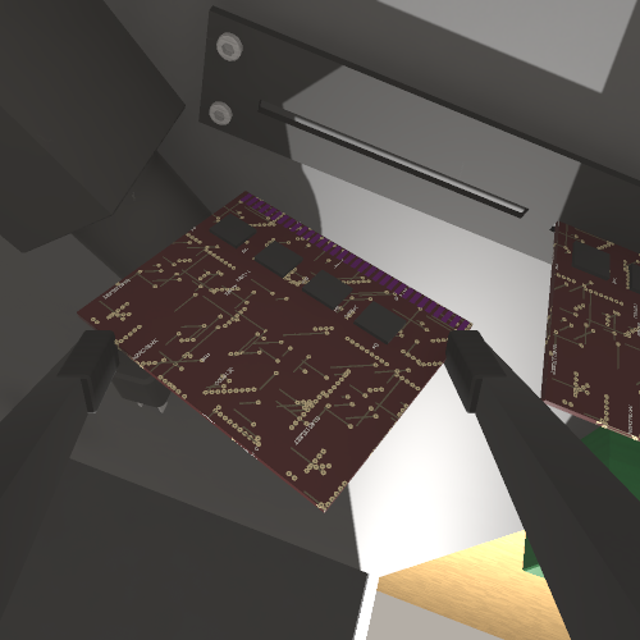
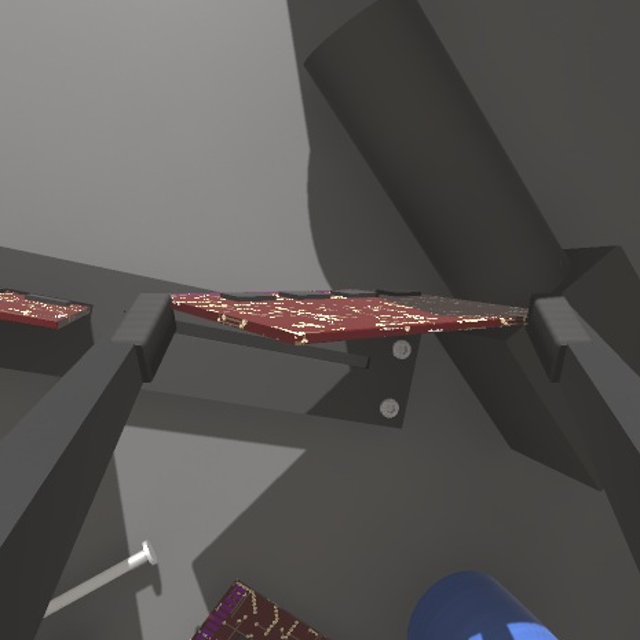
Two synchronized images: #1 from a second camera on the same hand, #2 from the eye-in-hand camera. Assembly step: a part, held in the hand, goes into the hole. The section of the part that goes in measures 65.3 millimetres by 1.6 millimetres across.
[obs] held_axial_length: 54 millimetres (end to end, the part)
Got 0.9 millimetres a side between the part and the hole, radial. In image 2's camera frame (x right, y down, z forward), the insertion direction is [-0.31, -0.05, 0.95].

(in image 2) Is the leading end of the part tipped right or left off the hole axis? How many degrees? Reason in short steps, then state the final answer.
Leading end at (283, 294)
50 mm back along its center line: (439, 323)
If it were straight, that would be at (346, 302)
The difference has a component of 101.8 px right
At about 5.58 px/mm, that's 101.8 / 5.58 = 18.2 mm
Its back end leans asin(18.2 / 50) = 21° that way, so its leading end points left
Answer: Left, 21°
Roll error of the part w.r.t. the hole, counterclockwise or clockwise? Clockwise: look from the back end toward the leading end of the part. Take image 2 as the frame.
Counterclockwise
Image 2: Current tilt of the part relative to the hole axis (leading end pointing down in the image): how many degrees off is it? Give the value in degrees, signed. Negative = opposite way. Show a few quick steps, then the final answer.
Leading end at (283, 294)
50 mm back along its center line: (439, 323)
If it were straight, that would be at (346, 302)
The difference has a component of 23.9 px down in the image
At about 5.99 px/mm, that's 23.9 / 5.99 = 4.0 mm
Its back end leans asin(4.0 / 50) = 5° that way, so its leading end points up in the image
Answer: -5
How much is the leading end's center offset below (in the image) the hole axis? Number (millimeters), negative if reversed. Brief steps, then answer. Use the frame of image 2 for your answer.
Leading end at (283, 294), hole at (254, 341)
Gap along the axis ≈ 19.3 mm
Pushed straight in, it lands at (268, 292)
Its miss has a component of 48.9 px up in the image
Scale that way ≈ 3.72 px/mm
Offset = 48.9 / 3.72 = 13.1 mm
Answer: -13.1
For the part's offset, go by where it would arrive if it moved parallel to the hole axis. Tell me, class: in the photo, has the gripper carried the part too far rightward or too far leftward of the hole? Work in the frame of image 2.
It has carried it too far rightward.
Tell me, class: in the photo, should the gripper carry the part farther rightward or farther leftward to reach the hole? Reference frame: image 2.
It should carry it farther leftward.
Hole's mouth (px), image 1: (392, 160)
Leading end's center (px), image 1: (349, 253)
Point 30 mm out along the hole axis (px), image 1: (362, 252)
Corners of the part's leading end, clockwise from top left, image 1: (249, 192), (468, 320), (466, 325), (249, 197)
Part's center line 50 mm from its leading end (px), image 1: (201, 390)
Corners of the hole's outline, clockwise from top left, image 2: (124, 310), (370, 357), (368, 369), (121, 324)
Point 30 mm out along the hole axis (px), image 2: (275, 355)
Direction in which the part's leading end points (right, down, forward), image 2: [-0.63, -0.12, 0.77]
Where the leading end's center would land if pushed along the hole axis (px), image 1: (368, 198)
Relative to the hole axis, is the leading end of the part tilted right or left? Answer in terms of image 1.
Right
